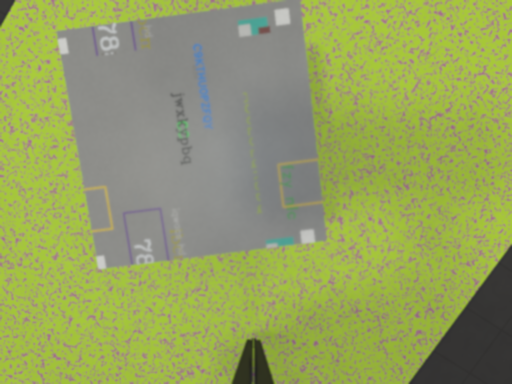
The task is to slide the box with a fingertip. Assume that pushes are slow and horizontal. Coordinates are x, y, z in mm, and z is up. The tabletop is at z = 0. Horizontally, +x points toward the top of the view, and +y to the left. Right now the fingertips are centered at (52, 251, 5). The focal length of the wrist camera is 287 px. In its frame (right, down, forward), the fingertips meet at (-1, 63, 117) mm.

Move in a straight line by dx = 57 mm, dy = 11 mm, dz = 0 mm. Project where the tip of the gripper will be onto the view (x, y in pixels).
(225, 207)

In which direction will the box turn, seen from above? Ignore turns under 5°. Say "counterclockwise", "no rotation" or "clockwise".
no rotation
